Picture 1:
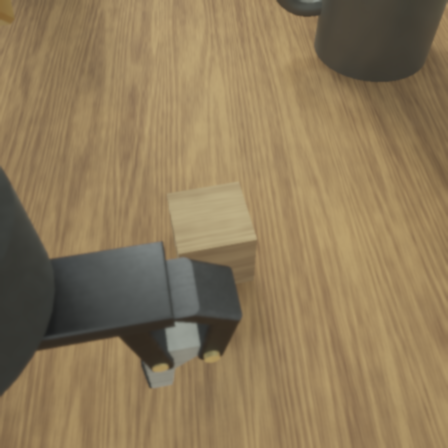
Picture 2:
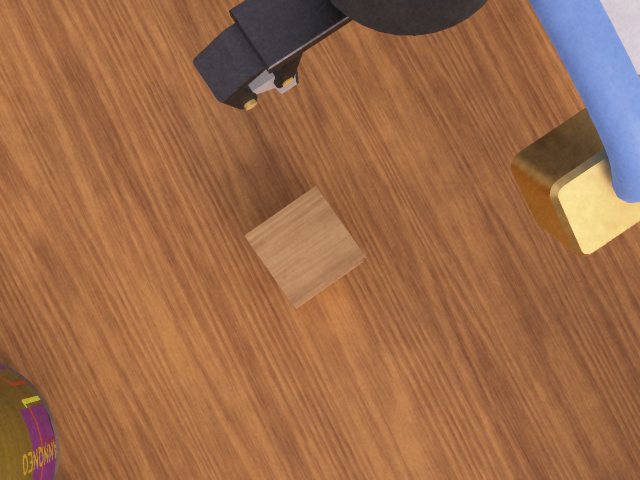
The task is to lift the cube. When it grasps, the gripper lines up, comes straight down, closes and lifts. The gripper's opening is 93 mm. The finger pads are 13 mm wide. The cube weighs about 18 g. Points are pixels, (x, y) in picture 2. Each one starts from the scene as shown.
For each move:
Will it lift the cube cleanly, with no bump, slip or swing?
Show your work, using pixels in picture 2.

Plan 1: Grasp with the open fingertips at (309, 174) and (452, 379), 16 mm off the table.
Way in: clear.
The fingers overlap it by 15 mm from their tips.
They meet a corner or a slope.
That's too steep for friction to hold.
Answer: No.

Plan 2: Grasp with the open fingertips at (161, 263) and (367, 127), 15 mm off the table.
Way in: clear.
Between the pads: nothing. They close 3 mm to the side of it.
Answer: No.

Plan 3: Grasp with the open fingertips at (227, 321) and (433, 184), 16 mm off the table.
Way in: clear.
The fingers overlap it by 15 mm from their tips.
Width at the pads: 31 mm
Once gripped, the pads press on it head-on.
Weight: about 18 g
Center of mass: (305, 249), 6 mm horizontally from the middle of where it's gripped
The pads can hold that.
Answer: Yes.

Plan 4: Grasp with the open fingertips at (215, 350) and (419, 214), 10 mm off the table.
Way in: clear.
The fingers overlap it by 21 mm from their tips.
Width at the pads: 31 mm
Once gripped, the pads press on it head-on.
Weight: about 18 g
Center of mass: (305, 249), 13 mm horizontally from the middle of where it's gripped
The pads can hold that.
Answer: Yes.

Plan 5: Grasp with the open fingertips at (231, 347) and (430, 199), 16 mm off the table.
Way in: clear.
The fingers overlap it by 16 mm from their tips.
Width at the pads: 31 mm
Once gripped, the pads press on it head-on.
Weight: about 18 g
Center of mass: (305, 249), 13 mm horizontally from the middle of where it's gripped
The pads can hold that.
Answer: Yes.

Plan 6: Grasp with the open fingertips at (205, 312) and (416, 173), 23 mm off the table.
Way in: clear.
The fingers overlap it by 9 mm from their tips.
Width at the pads: 30 mm
Once gripped, the pads press on it head-on.
Weight: about 18 g
Center of mass: (305, 249), 1 mm horizontally from the middle of where it's gripped
The pads can hold that.
Answer: Yes.

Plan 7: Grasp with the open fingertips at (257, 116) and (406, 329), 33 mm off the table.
Way in: clear.
Between the pads: nothing. They close 2 mm short of it.
Answer: No.
